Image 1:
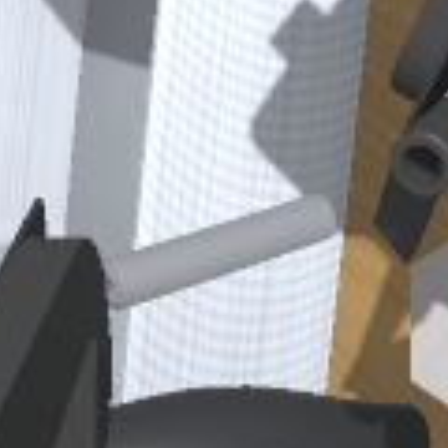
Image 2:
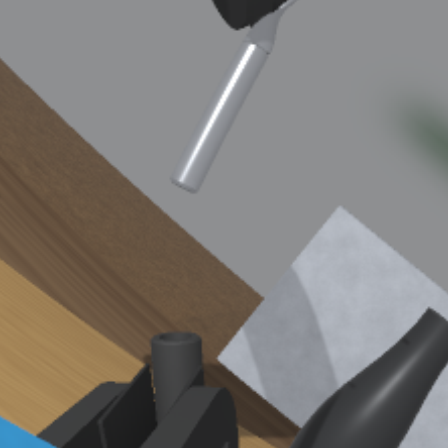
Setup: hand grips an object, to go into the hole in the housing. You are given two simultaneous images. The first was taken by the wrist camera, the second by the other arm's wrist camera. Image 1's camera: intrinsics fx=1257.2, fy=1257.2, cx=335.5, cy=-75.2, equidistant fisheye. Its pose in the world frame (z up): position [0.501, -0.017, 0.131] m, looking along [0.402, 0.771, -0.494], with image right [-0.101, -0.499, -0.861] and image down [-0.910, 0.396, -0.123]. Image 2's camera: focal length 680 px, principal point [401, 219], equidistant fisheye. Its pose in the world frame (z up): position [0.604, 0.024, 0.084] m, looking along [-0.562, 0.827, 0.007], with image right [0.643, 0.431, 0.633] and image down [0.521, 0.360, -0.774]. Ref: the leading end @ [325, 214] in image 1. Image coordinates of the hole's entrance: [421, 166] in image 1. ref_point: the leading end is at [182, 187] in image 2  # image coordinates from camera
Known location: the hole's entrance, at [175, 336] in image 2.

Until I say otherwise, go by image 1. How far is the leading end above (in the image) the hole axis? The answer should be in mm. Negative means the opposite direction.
+3.7
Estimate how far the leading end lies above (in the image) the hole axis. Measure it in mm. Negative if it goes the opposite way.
+3.7
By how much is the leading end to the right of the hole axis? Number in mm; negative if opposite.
-1.5
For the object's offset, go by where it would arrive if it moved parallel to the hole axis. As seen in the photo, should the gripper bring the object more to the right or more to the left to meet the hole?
It should bring it more to the right.
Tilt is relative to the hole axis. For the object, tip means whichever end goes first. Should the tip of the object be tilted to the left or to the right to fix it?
The tip should be tilted to the left.
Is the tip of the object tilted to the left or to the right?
The tip is tilted to the right.
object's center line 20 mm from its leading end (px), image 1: [151, 272]
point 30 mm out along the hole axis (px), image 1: [311, 277]
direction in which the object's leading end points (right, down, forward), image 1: [0.79, -0.14, 0.60]
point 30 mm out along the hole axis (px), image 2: [170, 146]
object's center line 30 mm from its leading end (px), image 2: [271, 20]
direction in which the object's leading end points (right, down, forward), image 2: [-0.41, 0.90, -0.16]
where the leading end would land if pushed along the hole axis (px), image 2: [187, 340]
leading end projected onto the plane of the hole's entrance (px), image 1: [410, 135]
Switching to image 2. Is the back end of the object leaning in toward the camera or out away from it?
away
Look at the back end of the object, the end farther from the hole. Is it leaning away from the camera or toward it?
Away
